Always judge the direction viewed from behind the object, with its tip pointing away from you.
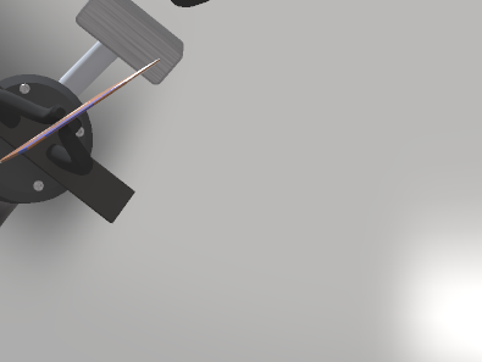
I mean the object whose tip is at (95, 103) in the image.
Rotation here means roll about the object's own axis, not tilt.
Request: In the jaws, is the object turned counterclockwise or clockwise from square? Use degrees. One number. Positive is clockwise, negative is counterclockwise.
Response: -18.6
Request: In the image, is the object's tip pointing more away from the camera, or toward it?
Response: Toward
